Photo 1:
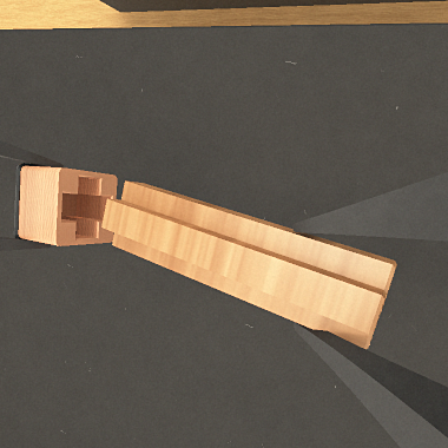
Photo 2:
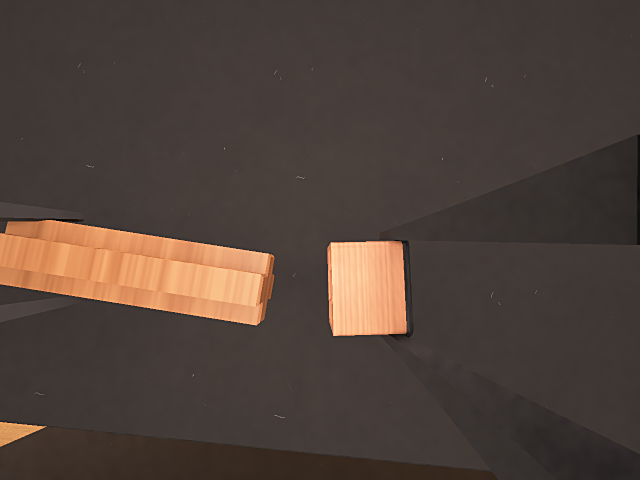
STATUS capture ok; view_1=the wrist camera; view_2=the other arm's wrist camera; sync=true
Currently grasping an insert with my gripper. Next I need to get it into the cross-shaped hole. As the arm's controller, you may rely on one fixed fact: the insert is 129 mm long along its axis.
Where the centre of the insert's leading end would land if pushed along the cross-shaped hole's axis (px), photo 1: [85, 207]
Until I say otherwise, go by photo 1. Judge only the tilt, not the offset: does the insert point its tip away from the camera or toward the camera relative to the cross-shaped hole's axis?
Toward
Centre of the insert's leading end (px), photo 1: [126, 212]
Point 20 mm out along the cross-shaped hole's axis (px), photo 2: [289, 287]
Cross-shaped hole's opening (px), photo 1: [88, 208]
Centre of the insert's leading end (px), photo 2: [267, 288]
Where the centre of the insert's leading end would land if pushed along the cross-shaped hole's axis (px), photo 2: [330, 287]
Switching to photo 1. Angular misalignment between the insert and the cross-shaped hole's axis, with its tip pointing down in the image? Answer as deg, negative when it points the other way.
-10
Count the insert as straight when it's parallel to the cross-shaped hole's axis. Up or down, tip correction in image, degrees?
Down 10°
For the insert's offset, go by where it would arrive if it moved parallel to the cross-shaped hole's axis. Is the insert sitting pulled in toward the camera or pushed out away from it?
Pulled in toward the camera, 2.6 mm.
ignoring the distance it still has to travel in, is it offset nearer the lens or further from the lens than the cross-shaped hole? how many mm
nearer the lens, 2.6 mm
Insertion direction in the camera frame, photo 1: [-0.87, -0.12, 0.47]
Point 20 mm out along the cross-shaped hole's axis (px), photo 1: [115, 211]
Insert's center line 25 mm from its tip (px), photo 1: [164, 226]
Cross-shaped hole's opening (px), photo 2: [330, 286]
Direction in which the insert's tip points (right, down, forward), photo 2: [0.99, 0.15, -0.02]
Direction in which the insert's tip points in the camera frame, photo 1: [-0.86, -0.30, 0.43]
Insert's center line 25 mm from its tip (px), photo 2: [217, 280]
